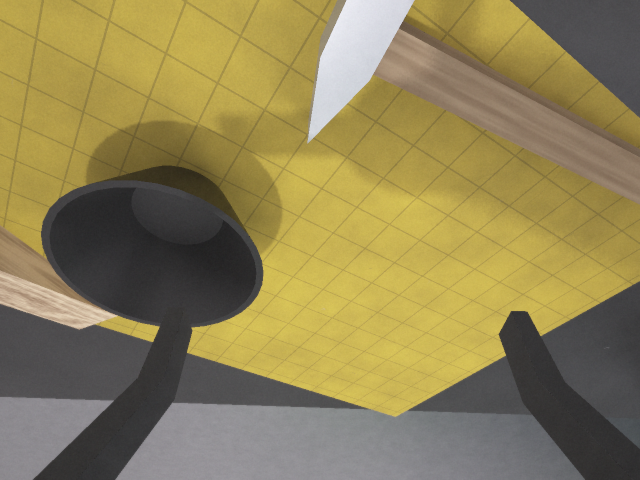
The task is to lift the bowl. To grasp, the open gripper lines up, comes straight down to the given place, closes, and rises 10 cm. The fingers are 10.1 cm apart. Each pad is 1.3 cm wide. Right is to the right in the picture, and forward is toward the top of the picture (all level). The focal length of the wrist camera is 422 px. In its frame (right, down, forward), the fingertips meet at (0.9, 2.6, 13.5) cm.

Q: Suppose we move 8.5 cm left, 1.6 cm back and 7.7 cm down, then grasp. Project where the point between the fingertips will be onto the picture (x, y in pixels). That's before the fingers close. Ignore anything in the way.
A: (160, 207)

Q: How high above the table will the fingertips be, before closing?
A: 2.5 cm

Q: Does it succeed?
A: Yes.

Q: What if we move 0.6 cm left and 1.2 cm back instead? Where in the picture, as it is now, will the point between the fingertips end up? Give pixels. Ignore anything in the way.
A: (328, 341)

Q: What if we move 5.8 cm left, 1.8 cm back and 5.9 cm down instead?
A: (211, 236)

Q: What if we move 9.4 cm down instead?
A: (338, 159)

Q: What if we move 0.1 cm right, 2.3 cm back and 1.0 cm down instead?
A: (346, 336)

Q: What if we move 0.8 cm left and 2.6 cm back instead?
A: (321, 363)

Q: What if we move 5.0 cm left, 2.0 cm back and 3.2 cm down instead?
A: (219, 284)

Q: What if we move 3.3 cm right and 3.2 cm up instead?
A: (478, 423)
